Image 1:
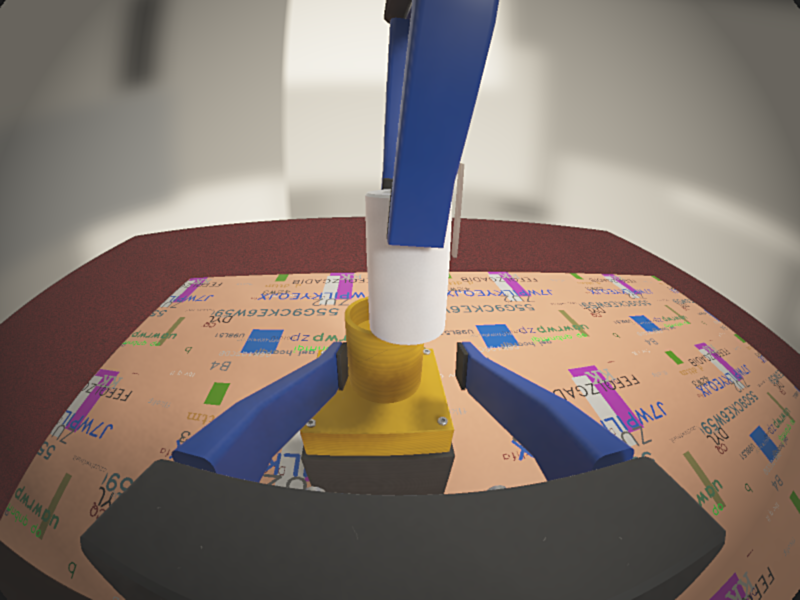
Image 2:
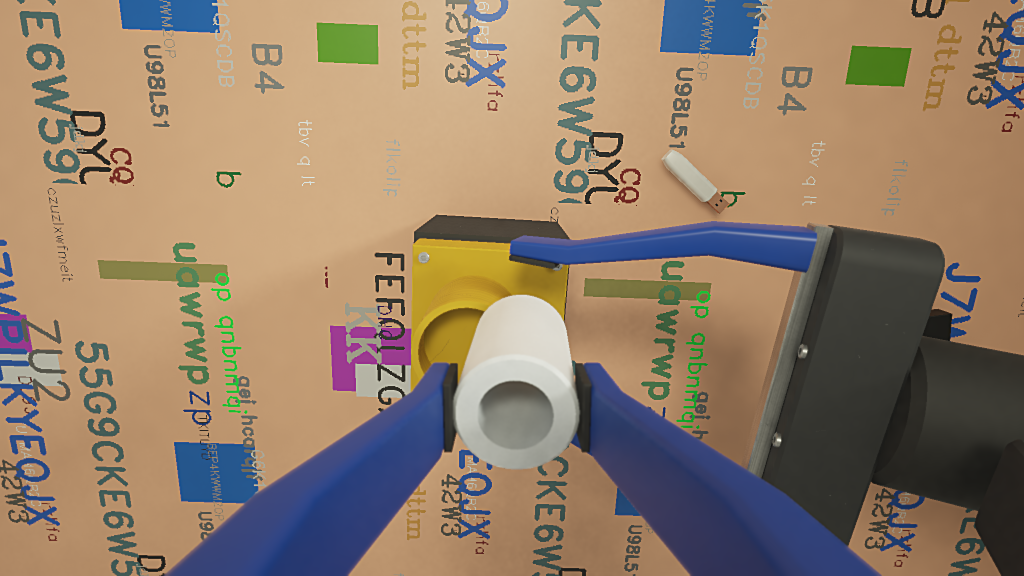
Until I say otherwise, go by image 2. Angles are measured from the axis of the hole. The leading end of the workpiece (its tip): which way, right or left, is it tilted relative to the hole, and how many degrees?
Right, 3°
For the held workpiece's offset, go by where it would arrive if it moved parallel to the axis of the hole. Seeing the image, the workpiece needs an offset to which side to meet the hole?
The left
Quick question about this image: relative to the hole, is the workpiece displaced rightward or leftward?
It's displaced rightward.
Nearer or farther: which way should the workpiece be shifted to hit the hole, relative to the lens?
Farther
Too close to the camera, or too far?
Too close.
